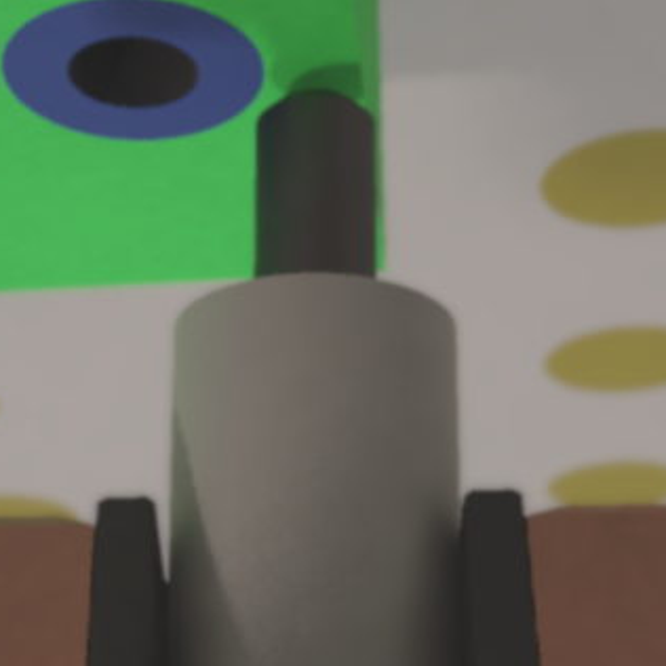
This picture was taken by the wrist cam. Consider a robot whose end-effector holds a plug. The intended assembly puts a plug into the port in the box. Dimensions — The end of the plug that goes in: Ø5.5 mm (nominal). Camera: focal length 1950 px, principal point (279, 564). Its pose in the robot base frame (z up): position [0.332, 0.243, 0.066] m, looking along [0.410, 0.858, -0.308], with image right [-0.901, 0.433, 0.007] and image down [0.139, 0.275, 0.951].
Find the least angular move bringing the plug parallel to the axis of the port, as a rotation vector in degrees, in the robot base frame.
[1, -1, 0]
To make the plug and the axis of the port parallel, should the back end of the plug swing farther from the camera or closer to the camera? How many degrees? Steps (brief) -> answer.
Leading end at (315, 110)
20 mm back along its center line: (314, 529)
If it were straight, that would be at (321, 525)
The difference has a component of 3.6 px farther from the camera
At about 7.75 px/mm, that's 3.6 / 7.75 = 0.5 mm
Its back end leans asin(0.5 / 20) = 1° that way, so its leading end points closer to the camera
Answer: Closer, 1°
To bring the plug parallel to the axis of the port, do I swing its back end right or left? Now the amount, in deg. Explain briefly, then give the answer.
Leading end at (315, 110)
20 mm back along its center line: (314, 529)
If it were straight, that would be at (321, 525)
The difference has a component of 6.2 px left
At about 23.54 px/mm, that's 6.2 / 23.54 = 0.3 mm
Its back end leans asin(0.3 / 20) = 1° that way, so its leading end points right
Answer: Right, 1°
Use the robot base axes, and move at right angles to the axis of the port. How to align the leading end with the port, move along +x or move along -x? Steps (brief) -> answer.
Move right ≈ -8.3 mm, along [-0.89, 0.46, 0.00]
Move farther from the camera ≈ -0.8 mm, along [0.46, 0.89, 0.00]
x: -8.3 × -0.89 + -0.8 × 0.46 = 7.0 mm
Answer: +x
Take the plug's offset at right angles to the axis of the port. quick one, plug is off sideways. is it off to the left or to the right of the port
to the right
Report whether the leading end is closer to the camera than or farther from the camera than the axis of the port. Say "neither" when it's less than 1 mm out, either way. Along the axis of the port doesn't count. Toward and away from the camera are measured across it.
neither
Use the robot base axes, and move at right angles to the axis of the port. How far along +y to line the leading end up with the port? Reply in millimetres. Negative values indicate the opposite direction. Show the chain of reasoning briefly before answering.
Move right ≈ -8.3 mm, along [-0.89, 0.46, 0.00]
Move farther from the camera ≈ -0.8 mm, along [0.46, 0.89, 0.00]
y: -8.3 × 0.46 + -0.8 × 0.89 = -4.5 mm
Answer: -4.5
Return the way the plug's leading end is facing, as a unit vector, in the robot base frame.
[-0.02, -0.01, -1.00]
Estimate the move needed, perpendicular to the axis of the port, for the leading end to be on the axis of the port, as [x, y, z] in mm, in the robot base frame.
[7.0, -4.5, 0.0]
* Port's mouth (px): (133, 72)
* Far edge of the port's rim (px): (136, 107)
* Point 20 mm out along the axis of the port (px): (125, 488)
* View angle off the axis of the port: 58°
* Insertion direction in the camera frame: [-0.01, -0.95, 0.31]
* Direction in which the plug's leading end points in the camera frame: [0.01, -0.96, 0.29]
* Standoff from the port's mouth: 1.4 mm
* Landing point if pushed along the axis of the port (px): (315, 83)
